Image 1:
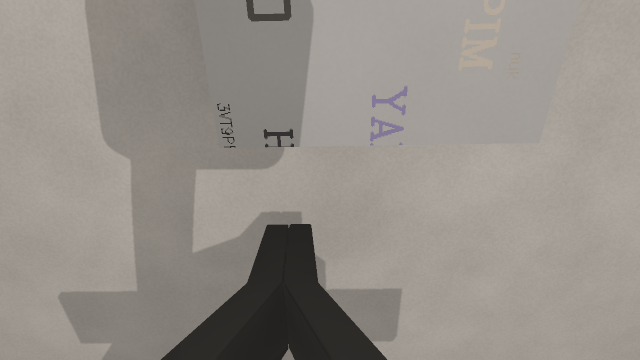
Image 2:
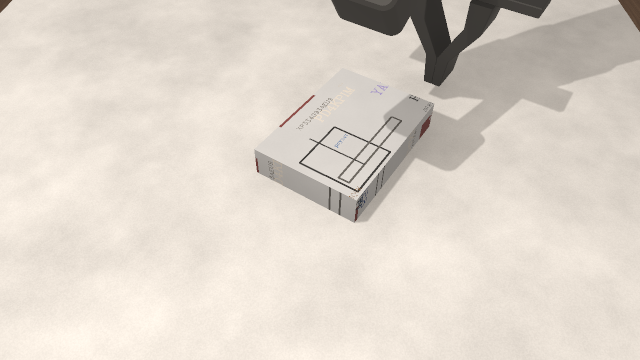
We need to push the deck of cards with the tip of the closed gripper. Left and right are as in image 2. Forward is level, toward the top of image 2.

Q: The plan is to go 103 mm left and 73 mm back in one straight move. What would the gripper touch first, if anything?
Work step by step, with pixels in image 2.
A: Path of the gripper's tip: [438, 75] to [283, 148]
Height above the table: 13 mm to 13 mm
After 27 mm, a finger hits the deck of cards at [393, 87].
Answer: The deck of cards
